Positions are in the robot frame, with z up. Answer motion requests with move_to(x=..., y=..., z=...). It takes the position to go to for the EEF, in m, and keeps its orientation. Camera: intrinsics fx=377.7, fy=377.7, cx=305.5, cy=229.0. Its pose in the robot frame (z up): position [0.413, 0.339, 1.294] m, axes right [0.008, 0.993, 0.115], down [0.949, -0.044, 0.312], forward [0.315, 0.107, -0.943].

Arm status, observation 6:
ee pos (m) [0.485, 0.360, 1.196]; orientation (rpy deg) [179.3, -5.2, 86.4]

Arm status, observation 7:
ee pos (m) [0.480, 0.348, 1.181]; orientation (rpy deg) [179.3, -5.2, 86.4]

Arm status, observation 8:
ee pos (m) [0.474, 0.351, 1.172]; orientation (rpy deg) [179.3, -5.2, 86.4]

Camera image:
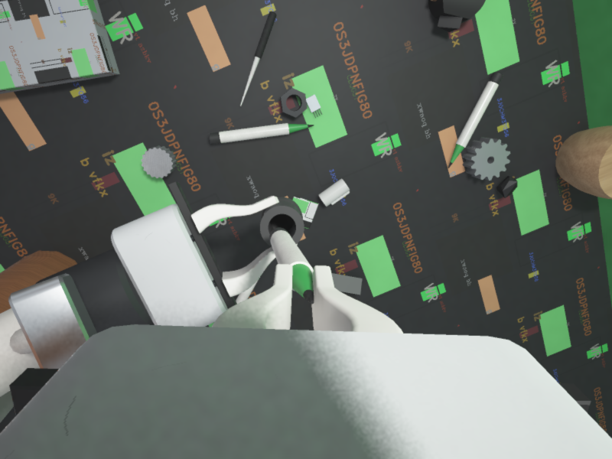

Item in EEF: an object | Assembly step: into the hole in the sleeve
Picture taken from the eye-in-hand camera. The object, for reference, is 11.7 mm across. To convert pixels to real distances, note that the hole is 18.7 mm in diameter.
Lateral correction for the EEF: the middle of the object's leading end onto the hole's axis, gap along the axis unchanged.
move_to(x=0.473, y=0.353, z=1.172)

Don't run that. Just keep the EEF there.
move_to(x=0.474, y=0.351, z=1.172)
